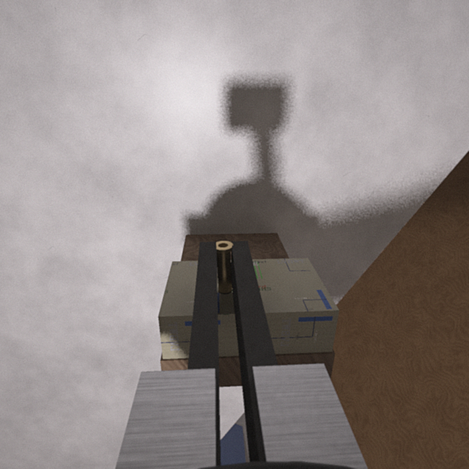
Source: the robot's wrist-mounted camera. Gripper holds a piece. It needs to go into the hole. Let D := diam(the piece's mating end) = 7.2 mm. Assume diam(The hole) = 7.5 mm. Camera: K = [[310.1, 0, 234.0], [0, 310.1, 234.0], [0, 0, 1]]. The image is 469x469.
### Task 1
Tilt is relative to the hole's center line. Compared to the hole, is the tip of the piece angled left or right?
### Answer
Right.

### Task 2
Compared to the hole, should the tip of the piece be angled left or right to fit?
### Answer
Left.

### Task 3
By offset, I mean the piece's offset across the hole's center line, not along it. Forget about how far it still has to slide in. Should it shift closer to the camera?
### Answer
No
